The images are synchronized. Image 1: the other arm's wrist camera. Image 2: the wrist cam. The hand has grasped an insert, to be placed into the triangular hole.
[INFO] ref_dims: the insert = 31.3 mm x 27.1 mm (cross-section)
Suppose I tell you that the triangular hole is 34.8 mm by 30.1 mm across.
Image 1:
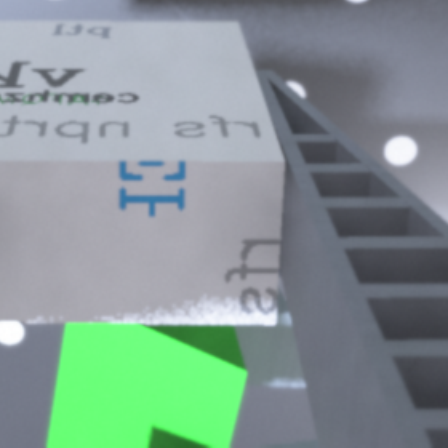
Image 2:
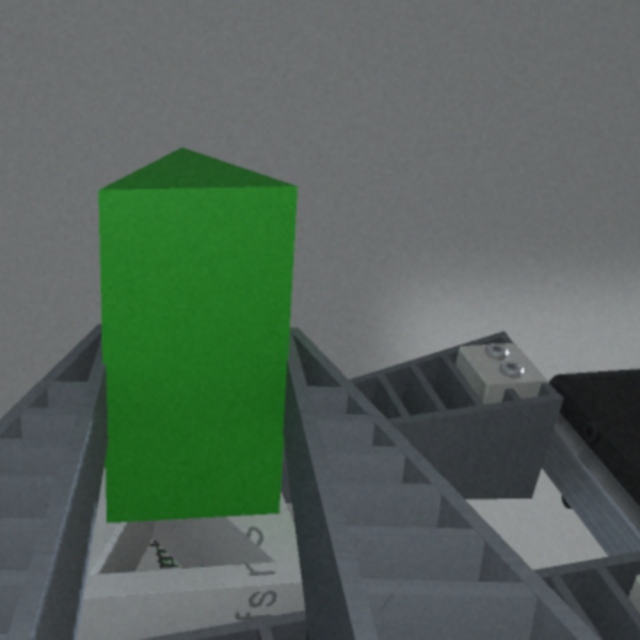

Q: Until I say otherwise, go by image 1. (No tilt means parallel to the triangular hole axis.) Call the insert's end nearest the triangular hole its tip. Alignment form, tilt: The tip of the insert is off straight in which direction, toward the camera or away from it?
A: The tip is off straight by 4° toward the camera.
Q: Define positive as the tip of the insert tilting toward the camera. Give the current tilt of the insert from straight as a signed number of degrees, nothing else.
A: 4
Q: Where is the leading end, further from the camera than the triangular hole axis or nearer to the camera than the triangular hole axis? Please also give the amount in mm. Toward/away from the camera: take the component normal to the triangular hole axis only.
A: further, 0.4 mm
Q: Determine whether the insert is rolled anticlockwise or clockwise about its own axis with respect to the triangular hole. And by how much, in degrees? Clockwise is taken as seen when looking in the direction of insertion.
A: clockwise, 5°
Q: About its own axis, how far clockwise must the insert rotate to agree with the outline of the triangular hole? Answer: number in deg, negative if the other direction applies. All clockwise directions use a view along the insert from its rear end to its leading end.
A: -5
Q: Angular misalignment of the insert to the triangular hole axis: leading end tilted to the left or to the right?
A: right
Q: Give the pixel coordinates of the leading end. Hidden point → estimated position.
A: (176, 301)
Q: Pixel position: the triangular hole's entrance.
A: (157, 236)
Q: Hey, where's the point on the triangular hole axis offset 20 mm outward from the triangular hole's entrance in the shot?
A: (156, 338)
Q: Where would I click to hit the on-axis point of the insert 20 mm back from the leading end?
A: (158, 391)
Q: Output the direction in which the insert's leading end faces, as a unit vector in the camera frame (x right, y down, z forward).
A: [0.14, -0.91, -0.38]
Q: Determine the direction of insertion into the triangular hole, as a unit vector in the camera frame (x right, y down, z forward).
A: [0.00, -0.95, -0.31]
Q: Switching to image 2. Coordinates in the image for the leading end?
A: (188, 488)
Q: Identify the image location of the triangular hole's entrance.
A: (179, 524)
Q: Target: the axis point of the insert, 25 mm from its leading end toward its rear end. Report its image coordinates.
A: (190, 370)
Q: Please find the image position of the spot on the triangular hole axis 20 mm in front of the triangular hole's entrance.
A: (190, 446)
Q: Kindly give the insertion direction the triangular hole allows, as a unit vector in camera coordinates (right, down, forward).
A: [-0.11, 0.88, 0.46]
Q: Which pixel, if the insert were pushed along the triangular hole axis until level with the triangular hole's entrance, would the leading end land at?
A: (181, 537)
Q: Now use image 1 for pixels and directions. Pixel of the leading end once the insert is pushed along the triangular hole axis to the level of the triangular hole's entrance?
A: (178, 236)
